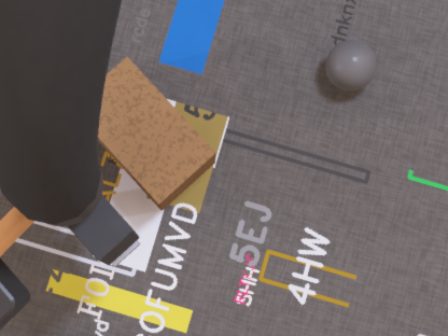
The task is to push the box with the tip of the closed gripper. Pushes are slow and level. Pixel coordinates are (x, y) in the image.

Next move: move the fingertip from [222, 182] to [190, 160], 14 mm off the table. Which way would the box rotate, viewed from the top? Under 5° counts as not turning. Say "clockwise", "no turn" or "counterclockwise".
no turn
